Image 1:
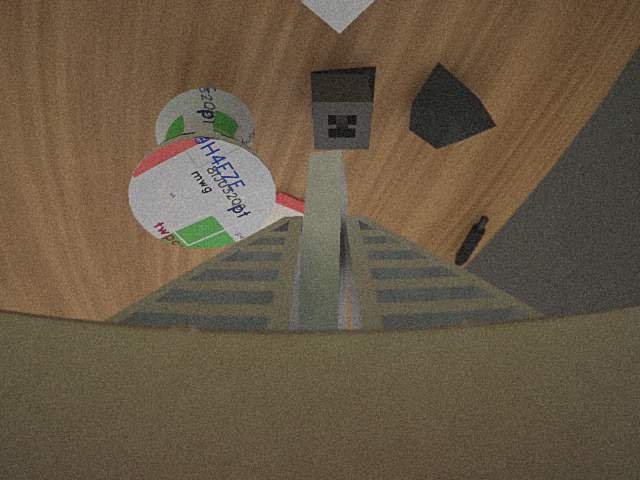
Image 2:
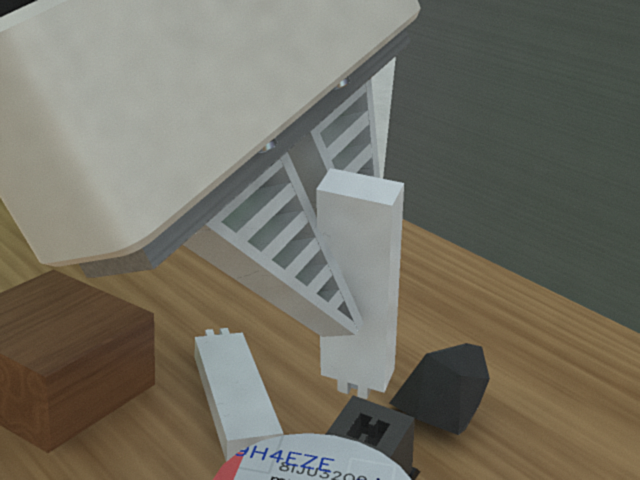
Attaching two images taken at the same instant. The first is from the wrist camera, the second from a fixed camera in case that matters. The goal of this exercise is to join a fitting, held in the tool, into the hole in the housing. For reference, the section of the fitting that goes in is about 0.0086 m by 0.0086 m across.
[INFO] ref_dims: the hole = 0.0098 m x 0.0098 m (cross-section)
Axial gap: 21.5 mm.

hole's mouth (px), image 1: (342, 126)
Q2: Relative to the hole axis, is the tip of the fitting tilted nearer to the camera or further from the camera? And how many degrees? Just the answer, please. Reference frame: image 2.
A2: further, 4°
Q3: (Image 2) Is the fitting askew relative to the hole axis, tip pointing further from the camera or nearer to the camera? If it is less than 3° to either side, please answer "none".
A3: further
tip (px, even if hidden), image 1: (330, 161)
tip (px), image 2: (357, 385)
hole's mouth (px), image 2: (368, 429)
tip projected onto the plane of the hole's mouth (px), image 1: (329, 124)
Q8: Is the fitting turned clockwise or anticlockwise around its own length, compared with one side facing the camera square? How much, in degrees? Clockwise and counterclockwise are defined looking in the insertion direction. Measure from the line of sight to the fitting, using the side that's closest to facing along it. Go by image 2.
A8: clockwise, 19°
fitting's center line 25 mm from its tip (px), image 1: (327, 223)
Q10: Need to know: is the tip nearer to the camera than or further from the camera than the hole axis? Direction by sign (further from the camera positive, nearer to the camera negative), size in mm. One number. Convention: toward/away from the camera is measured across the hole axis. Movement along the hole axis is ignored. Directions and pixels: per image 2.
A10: -3.8
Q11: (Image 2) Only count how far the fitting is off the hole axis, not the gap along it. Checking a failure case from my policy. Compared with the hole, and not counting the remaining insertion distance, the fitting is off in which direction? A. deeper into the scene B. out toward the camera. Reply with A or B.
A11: B
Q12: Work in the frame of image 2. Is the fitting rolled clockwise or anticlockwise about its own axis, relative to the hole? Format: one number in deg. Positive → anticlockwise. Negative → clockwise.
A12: 7
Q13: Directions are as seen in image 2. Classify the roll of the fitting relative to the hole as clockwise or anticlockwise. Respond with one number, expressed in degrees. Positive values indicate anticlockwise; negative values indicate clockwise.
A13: 7
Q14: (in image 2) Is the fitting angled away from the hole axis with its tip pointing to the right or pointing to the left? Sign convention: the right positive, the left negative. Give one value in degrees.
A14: -1
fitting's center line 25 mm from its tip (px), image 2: (358, 321)
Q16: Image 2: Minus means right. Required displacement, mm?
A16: -3.0 mm
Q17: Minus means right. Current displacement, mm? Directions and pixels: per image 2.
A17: 3.0 mm
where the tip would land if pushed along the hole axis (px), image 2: (358, 438)
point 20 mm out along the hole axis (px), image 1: (345, 161)
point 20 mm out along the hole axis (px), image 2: (368, 379)
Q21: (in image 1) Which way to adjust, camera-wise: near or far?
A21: Far.
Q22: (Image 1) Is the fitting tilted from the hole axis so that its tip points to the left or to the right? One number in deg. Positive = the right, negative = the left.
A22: 3
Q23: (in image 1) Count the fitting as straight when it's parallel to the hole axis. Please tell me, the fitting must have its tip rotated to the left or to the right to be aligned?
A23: To the left.
